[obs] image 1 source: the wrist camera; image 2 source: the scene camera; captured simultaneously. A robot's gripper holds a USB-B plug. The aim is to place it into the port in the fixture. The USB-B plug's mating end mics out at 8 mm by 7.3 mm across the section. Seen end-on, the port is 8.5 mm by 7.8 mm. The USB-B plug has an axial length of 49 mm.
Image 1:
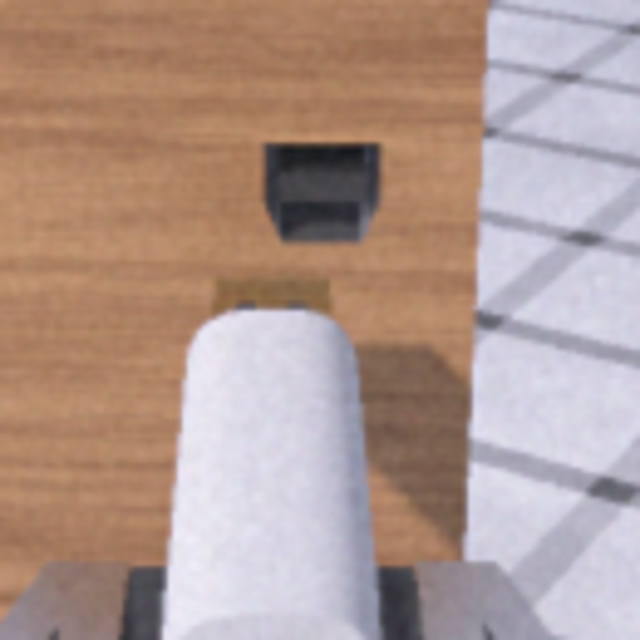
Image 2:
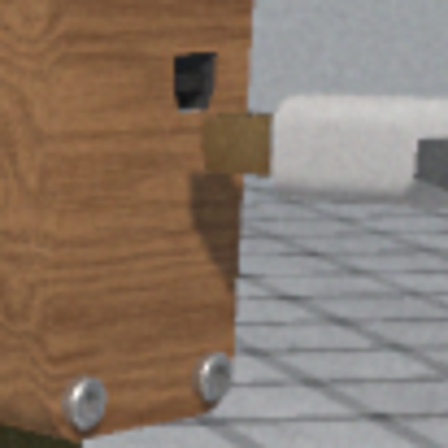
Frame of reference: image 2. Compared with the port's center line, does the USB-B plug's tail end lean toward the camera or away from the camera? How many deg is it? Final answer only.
0°
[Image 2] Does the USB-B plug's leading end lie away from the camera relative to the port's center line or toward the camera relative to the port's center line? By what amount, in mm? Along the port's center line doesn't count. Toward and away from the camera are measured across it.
Toward, 2.7 mm
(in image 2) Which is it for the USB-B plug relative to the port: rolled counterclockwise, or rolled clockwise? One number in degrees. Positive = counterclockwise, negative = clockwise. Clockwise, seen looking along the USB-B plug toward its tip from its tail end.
0
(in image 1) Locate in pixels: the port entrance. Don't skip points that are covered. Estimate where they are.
x=322, y=193
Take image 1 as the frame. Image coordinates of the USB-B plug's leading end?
x=272, y=325
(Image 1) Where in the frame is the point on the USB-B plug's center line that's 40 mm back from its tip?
x=272, y=628
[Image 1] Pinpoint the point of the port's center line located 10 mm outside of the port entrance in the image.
x=325, y=248
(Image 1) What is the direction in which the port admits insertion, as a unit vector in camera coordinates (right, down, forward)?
[0.00, -0.40, 0.92]
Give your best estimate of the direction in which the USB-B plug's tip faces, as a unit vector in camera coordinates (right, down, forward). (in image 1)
[0.00, -0.36, 0.93]
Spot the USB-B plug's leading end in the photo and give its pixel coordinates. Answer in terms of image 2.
x=219, y=141
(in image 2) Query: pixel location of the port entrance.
x=194, y=82
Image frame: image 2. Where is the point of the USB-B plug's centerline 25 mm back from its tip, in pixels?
x=384, y=150
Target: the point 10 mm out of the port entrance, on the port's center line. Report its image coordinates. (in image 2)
x=255, y=87
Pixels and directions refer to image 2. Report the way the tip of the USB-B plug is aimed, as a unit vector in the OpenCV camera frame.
[-0.62, -0.15, 0.77]
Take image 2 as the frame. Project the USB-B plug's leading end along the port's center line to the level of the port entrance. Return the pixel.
x=174, y=137
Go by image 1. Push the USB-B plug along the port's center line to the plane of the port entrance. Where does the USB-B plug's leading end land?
x=272, y=281
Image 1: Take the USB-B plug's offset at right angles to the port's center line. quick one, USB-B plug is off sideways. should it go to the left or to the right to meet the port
to the right
